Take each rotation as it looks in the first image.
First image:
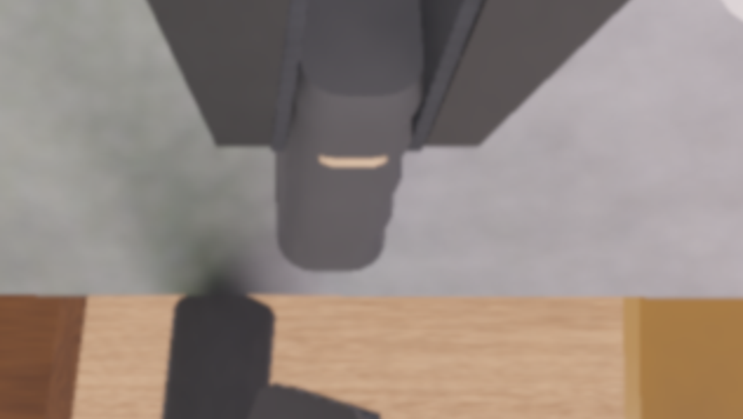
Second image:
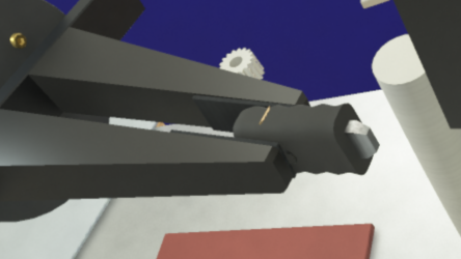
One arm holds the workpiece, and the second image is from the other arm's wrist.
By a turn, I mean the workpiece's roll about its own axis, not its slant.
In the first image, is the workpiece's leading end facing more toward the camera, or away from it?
away

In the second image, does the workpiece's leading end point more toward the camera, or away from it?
toward

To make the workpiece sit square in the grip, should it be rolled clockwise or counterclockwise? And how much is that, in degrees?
0°
